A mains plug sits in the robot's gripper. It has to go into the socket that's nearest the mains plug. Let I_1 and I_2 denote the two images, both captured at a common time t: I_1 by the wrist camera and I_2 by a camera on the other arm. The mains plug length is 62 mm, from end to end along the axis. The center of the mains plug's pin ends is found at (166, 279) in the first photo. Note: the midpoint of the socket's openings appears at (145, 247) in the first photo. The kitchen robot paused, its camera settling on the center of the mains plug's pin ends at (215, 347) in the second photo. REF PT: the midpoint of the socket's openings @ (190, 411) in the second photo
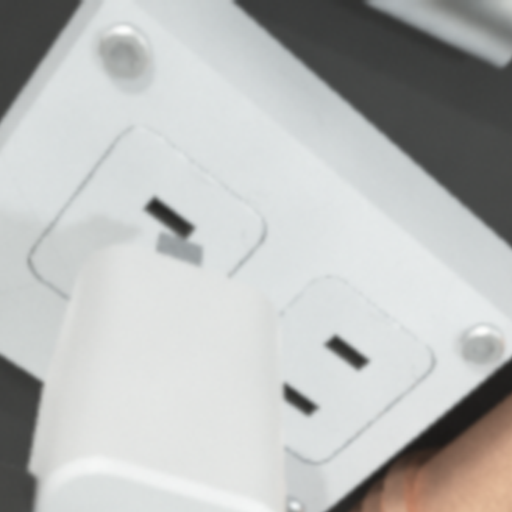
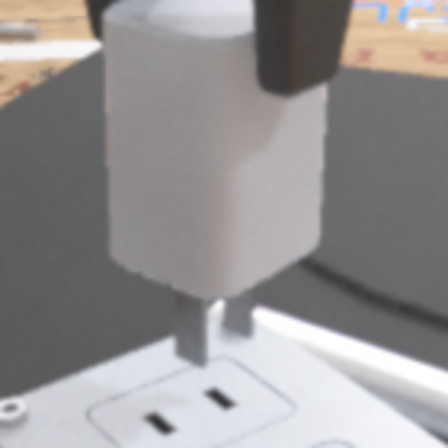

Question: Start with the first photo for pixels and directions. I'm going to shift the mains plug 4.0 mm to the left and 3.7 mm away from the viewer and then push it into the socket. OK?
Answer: Not yet. Swing the mains plug's back end 4° to the left, pivoting on its tip. Twist it 18° clockwise, as seen from its back end. Then make that move, and push it straight in.
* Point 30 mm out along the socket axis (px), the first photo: (116, 366)
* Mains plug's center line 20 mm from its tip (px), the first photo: (159, 361)
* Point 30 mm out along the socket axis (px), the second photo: (175, 261)
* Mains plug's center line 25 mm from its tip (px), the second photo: (215, 218)
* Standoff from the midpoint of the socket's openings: 12.2 mm
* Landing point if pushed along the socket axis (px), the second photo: (220, 406)
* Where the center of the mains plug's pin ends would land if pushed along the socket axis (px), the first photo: (176, 233)
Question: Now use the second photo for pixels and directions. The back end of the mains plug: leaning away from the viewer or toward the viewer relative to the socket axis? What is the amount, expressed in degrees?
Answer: 1° toward
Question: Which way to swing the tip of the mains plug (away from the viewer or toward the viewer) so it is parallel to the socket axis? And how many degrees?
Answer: 1° toward
